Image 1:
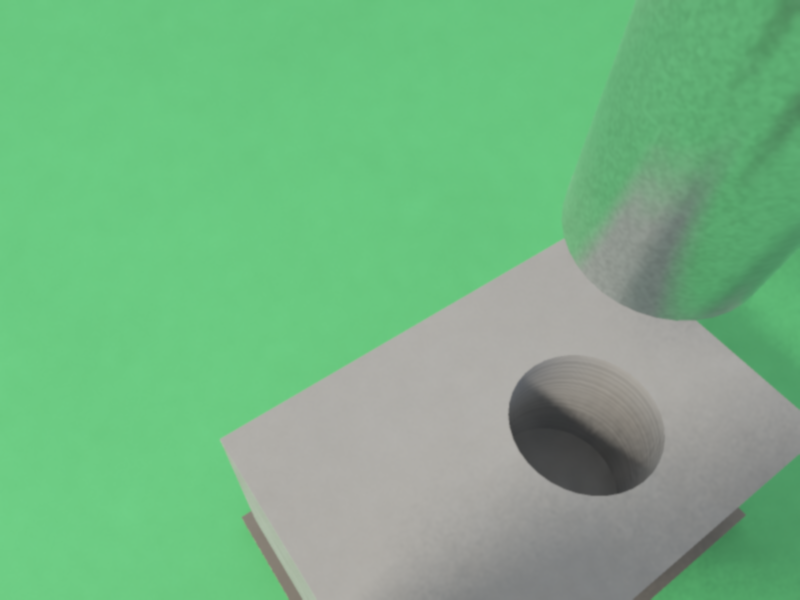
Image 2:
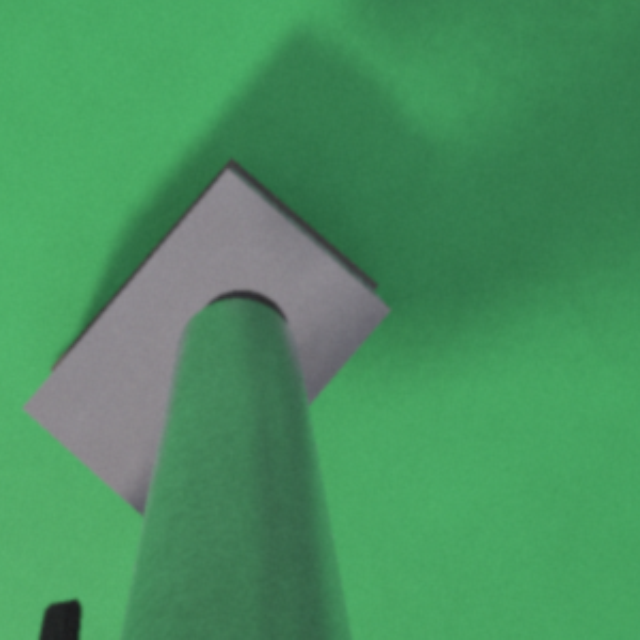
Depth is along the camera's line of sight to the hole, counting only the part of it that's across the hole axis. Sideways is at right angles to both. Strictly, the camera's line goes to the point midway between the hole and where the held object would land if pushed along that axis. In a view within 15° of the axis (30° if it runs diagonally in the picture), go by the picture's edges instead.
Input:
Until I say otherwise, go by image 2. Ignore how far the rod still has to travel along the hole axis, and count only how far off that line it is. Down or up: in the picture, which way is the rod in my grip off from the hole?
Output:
up

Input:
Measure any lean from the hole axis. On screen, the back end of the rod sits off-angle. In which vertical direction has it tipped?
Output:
Down
